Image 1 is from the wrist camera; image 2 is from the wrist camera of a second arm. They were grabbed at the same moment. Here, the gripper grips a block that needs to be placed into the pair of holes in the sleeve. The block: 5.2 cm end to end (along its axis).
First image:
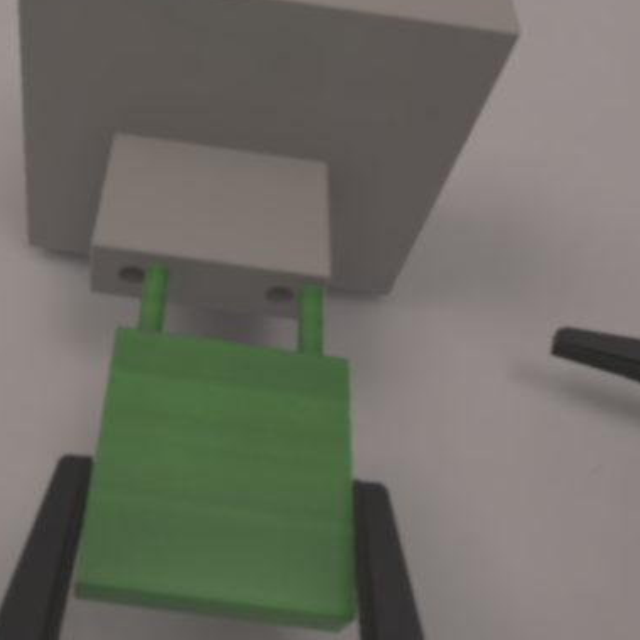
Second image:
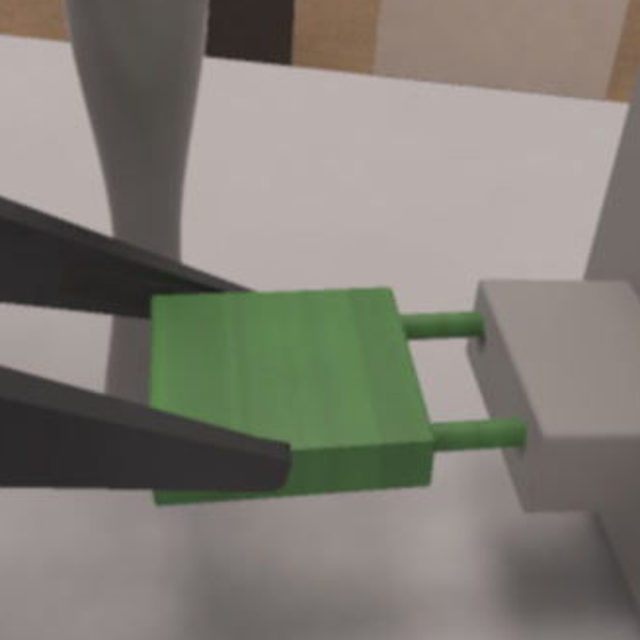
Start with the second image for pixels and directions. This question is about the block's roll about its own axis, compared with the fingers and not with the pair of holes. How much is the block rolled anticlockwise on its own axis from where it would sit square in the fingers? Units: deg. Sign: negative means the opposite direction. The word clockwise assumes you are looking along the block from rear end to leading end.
-7
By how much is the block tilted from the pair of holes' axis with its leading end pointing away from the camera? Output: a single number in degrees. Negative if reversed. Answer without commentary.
-2
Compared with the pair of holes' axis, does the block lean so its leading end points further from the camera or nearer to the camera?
nearer
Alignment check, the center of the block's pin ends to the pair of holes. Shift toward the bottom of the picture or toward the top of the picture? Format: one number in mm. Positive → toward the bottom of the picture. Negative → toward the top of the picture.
2.2
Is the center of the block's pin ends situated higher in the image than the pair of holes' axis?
yes
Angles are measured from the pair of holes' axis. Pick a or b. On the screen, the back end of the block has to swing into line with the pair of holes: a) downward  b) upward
b
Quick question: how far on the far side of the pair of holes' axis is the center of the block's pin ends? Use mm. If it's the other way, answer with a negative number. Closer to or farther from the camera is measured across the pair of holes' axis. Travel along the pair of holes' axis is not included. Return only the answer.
-7.0
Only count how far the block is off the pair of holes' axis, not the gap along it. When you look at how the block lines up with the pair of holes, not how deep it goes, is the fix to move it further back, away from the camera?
Yes
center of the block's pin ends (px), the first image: (234, 278)
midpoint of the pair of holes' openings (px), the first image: (206, 285)
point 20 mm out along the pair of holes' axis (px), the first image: (197, 387)
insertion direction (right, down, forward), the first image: [0.08, -0.72, 0.69]
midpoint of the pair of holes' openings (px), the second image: (499, 388)
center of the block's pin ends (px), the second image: (501, 374)
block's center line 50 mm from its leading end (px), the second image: (165, 393)
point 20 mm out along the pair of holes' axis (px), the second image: (376, 389)
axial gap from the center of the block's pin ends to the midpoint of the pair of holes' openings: 1.8 mm
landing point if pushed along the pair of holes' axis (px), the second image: (513, 374)
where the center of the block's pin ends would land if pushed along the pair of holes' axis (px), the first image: (234, 269)
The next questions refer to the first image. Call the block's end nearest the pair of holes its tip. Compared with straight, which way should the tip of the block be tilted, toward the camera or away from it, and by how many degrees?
Away from the camera, 4°
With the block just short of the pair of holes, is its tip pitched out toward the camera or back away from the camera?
Out toward the camera
